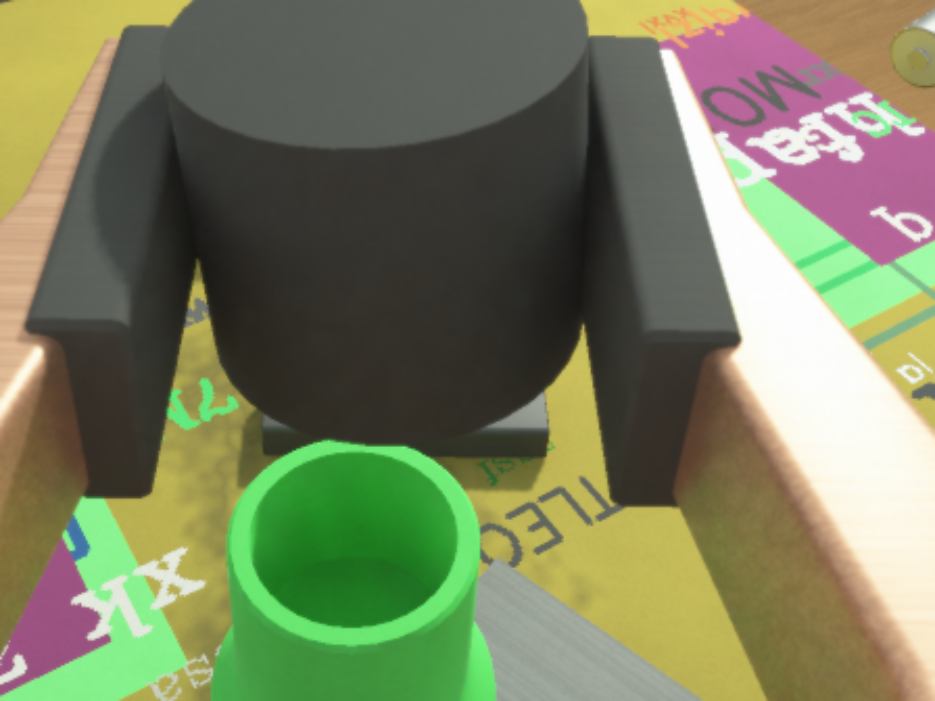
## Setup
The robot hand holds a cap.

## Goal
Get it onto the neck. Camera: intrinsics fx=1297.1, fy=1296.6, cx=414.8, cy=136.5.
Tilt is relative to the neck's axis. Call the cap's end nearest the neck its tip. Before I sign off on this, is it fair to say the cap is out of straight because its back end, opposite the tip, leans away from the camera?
Yes
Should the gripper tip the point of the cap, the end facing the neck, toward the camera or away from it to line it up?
Away from it
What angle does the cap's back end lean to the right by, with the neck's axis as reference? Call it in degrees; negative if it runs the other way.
-5.0
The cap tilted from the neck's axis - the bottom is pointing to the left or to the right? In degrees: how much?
5.0° right
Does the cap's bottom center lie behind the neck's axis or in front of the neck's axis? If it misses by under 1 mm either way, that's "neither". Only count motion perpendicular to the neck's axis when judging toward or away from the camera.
neither
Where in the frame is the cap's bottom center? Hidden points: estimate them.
(398, 310)
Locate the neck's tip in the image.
(353, 534)
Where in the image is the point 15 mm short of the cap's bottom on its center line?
(385, 161)
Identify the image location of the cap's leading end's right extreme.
(582, 300)
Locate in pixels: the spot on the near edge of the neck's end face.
(350, 645)
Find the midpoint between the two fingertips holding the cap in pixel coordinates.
(390, 111)
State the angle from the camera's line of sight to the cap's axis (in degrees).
49.0
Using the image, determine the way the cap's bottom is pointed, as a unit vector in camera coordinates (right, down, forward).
[0.06, 0.83, 0.55]
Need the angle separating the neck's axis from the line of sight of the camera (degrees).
36.3
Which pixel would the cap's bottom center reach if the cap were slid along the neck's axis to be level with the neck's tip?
(392, 527)
